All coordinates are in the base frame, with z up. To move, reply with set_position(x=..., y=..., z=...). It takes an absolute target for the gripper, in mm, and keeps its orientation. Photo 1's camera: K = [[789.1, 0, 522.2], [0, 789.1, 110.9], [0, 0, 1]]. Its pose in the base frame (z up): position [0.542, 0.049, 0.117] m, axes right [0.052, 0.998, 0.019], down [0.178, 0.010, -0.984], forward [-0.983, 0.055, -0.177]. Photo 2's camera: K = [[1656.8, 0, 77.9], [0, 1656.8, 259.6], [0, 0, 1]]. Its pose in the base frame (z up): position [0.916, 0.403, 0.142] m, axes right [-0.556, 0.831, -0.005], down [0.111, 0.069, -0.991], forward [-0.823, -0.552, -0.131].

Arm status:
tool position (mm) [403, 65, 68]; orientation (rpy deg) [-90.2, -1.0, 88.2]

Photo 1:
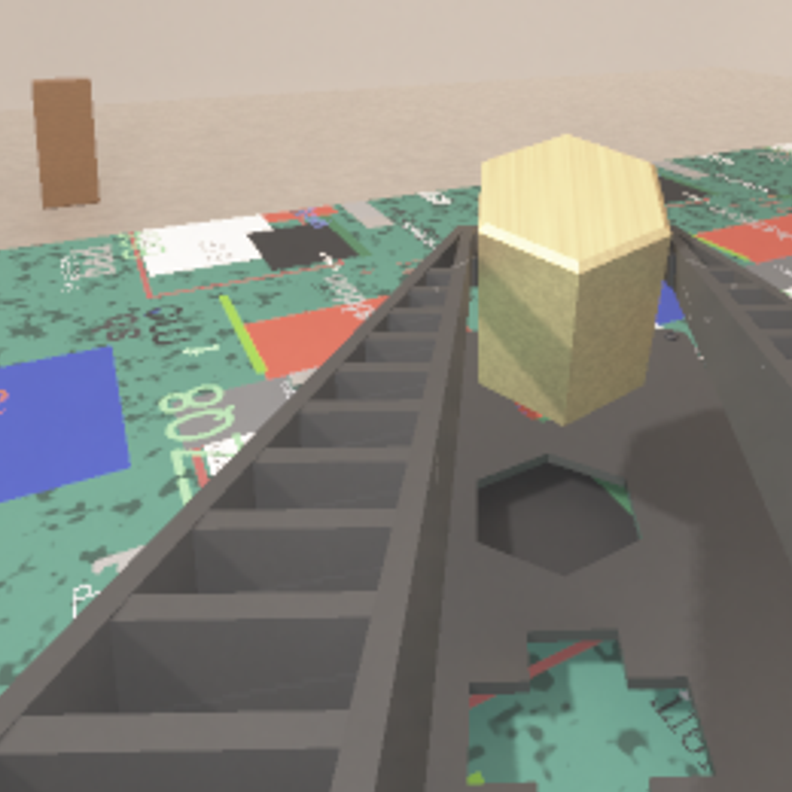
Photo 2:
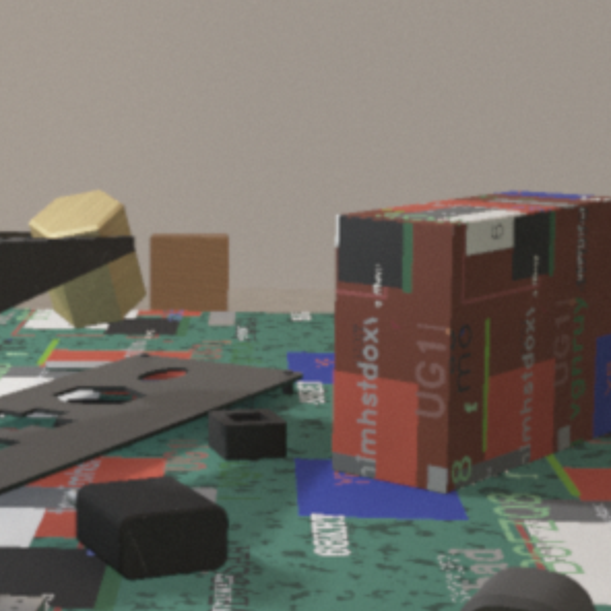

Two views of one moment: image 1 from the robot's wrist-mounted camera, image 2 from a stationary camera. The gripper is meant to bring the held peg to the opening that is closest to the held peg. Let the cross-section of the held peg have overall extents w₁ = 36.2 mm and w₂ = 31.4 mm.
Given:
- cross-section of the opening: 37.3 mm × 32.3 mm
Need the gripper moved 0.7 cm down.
set_position(x=403, y=65, z=61)
